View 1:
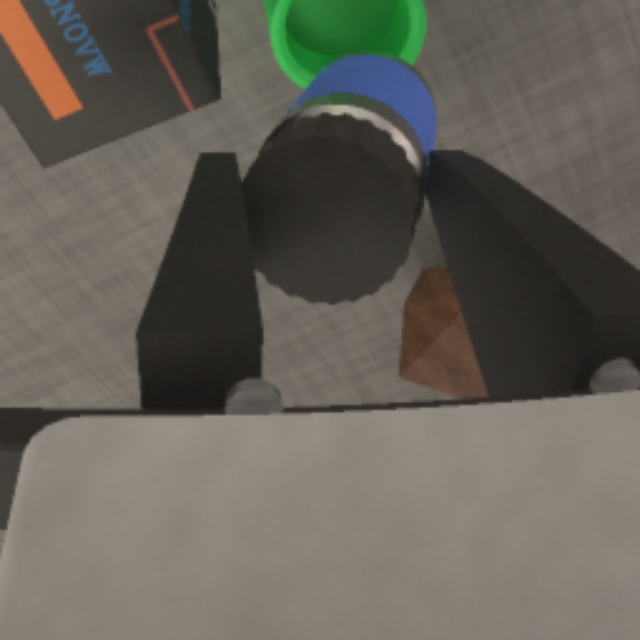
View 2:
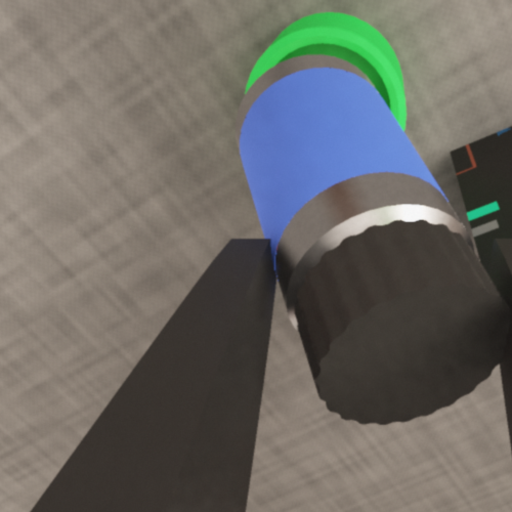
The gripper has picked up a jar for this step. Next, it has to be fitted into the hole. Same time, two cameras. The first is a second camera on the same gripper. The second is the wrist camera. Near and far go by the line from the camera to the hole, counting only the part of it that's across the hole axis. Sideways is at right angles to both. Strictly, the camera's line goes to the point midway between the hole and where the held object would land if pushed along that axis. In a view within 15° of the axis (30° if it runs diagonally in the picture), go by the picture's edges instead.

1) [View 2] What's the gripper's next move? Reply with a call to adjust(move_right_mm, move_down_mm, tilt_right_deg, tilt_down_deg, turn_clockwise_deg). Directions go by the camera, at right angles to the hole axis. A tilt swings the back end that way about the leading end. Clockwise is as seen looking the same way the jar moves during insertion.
adjust(0.8, 5.9, -18, -14, 0)
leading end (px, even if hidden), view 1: [371, 113]
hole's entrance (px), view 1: [349, 30]
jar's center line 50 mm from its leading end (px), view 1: [333, 199]
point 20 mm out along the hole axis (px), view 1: [364, 71]
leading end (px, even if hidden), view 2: [308, 122]
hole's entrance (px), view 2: [325, 114]
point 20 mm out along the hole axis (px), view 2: [317, 141]
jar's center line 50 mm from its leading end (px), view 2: [394, 309]
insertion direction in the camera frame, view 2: [0.01, -0.52, 0.85]
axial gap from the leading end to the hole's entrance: 27.4 mm
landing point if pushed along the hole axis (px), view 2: [320, 87]
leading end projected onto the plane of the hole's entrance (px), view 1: [350, 53]
